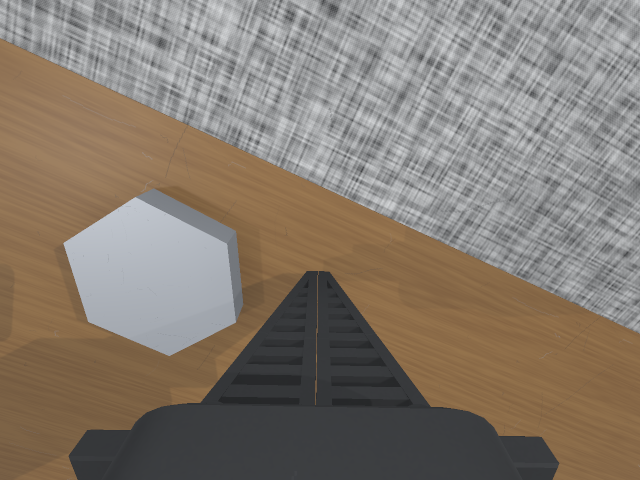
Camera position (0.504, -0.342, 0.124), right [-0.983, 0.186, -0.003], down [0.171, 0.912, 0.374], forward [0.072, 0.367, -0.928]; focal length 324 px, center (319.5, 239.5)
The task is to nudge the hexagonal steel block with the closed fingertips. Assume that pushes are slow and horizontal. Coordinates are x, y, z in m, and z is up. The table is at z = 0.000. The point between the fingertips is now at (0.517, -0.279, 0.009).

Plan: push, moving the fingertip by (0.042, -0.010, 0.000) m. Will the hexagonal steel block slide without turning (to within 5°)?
Yes.

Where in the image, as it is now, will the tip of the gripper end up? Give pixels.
(209, 278)

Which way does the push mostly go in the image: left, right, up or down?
left
